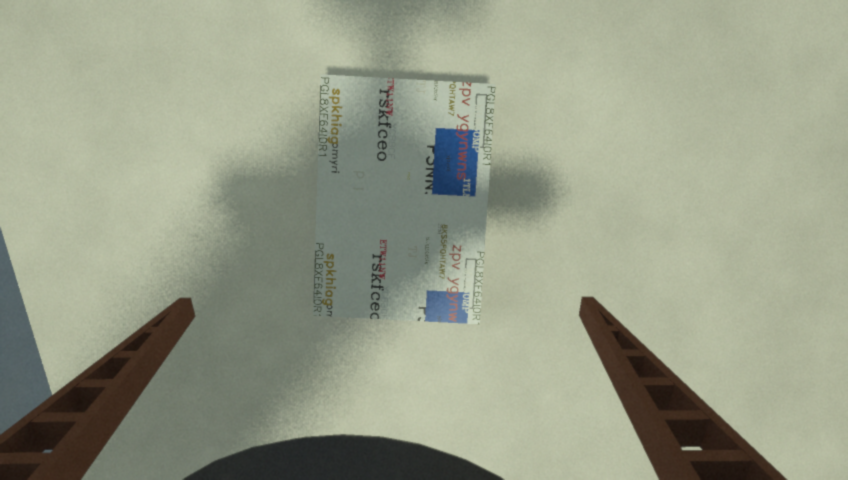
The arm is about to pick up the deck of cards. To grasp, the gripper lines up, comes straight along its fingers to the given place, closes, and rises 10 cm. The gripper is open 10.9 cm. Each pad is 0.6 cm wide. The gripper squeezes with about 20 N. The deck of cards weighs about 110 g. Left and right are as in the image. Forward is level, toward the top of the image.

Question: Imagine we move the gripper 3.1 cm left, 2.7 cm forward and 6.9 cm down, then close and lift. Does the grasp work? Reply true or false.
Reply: false

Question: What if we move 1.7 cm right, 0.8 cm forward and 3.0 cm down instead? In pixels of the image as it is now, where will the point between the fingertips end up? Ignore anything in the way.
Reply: (442, 264)

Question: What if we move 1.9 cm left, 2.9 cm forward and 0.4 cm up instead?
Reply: (312, 203)

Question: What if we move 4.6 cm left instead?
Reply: (222, 306)

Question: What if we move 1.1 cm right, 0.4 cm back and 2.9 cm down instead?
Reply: (426, 298)

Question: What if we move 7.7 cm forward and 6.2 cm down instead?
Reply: (396, 76)

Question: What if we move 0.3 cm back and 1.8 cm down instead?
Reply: (391, 301)

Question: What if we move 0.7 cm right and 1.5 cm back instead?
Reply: (412, 359)

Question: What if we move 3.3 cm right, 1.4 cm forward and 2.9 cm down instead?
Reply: (489, 246)
